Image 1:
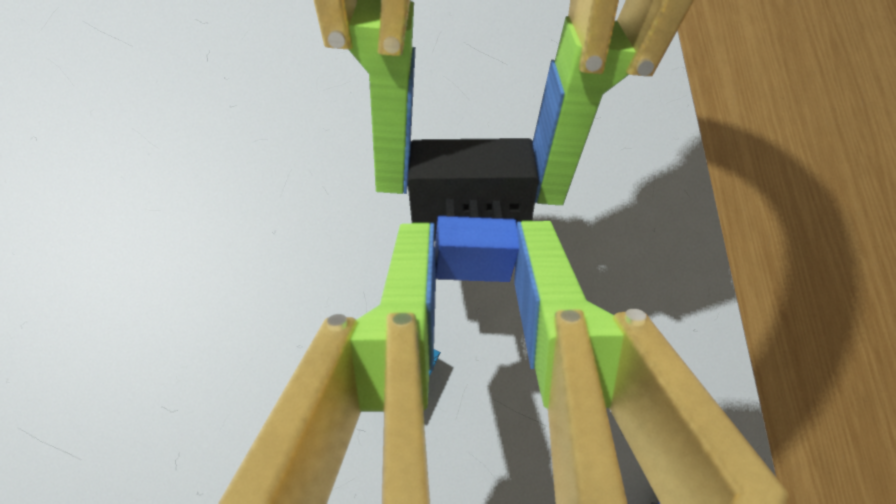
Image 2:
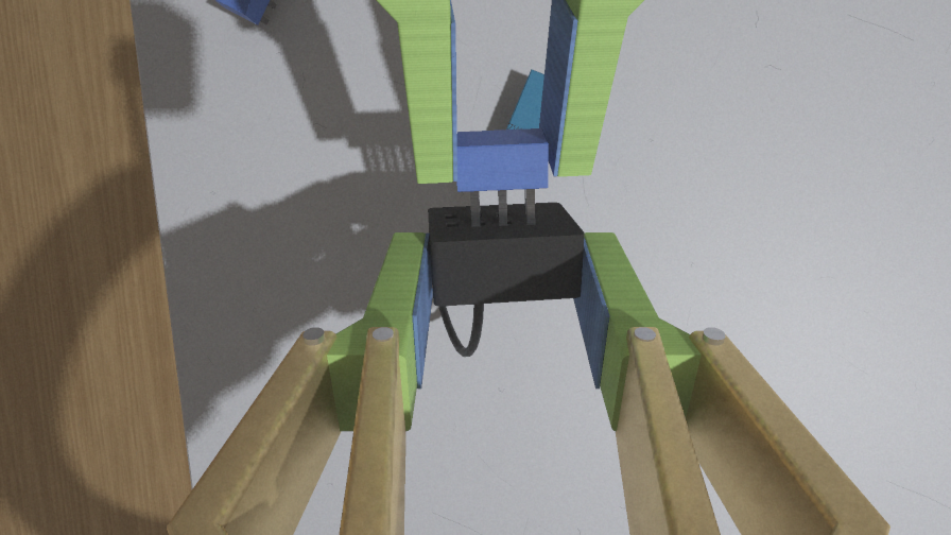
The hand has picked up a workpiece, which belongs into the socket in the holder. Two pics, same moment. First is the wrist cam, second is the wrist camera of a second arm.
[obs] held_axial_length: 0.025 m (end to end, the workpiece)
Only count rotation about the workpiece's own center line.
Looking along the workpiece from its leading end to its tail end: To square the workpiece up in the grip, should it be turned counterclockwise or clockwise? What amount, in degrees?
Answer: 7° clockwise
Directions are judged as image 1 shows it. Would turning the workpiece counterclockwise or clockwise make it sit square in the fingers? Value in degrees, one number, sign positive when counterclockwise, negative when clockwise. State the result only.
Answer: 7
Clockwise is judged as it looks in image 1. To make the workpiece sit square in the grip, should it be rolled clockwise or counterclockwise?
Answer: counterclockwise
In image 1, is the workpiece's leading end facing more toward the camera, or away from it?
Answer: away
